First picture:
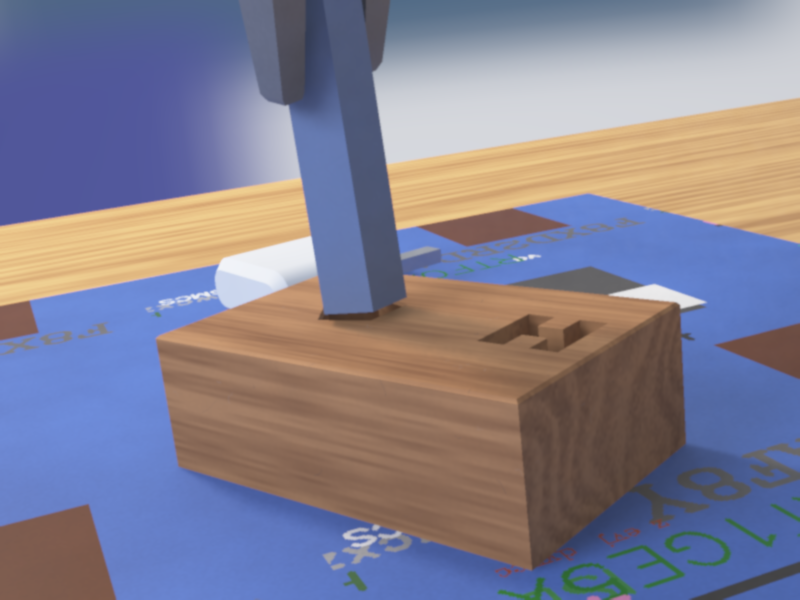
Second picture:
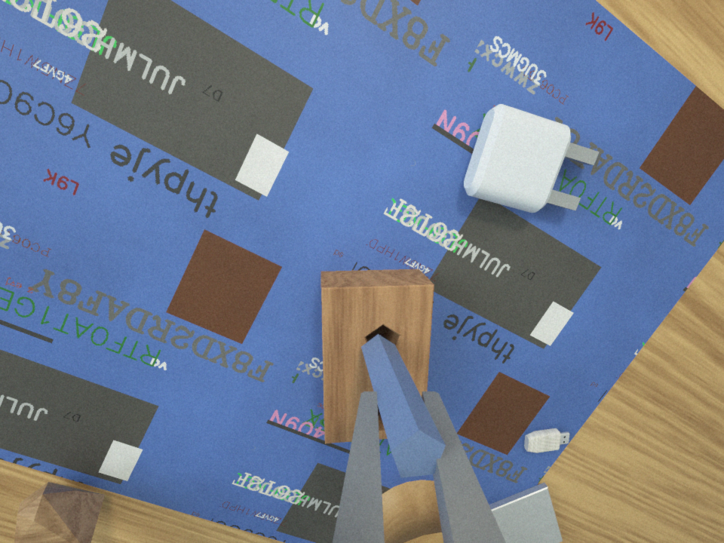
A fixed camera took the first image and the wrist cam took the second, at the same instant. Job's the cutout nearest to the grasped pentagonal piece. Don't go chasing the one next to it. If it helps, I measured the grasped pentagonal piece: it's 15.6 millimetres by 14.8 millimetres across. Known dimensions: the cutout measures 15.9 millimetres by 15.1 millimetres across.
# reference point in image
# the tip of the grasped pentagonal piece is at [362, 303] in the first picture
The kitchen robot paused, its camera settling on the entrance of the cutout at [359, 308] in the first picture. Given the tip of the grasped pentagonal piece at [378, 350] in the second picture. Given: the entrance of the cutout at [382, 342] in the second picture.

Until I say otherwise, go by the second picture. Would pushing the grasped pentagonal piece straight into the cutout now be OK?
Not yet. Tilt the grasped pentagonal piece's rear end 3° to the far side, pivoting on its tip. Move the grasped pentagonal piece 3.3 mm right and 2.3 mm to the near side. Then slide it straight in.
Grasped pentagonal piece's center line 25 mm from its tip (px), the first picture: [341, 168]
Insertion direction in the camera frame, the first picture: [0.11, 0.96, 0.27]
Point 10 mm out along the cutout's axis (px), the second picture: [386, 352]
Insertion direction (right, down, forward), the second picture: [-0.12, -0.28, 0.95]
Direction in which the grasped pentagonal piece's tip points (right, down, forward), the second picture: [-0.12, -0.22, 0.97]
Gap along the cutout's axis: 2.1 mm
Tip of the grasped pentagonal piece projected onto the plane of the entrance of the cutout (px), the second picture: [377, 348]
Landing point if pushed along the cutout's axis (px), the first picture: [364, 313]
